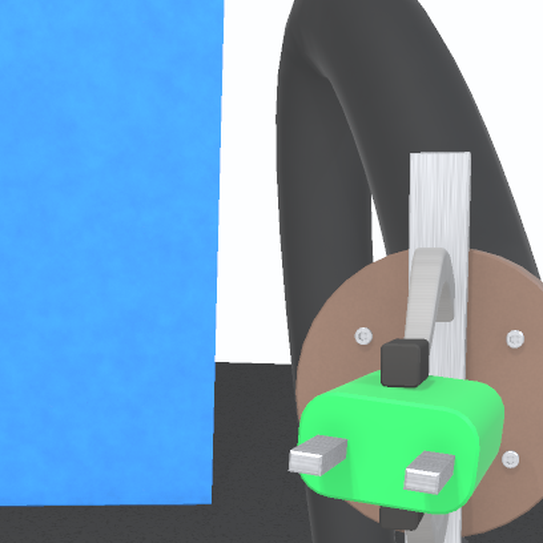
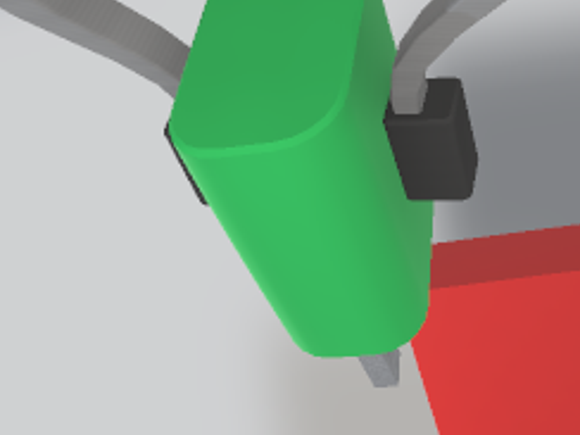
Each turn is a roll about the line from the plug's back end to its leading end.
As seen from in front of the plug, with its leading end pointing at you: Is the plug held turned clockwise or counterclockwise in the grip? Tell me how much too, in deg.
clockwise, 5.6°

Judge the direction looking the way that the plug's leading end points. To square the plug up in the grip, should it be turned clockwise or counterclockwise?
clockwise

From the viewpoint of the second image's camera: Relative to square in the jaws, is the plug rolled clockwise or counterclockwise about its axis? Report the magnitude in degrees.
counterclockwise, 5.6°
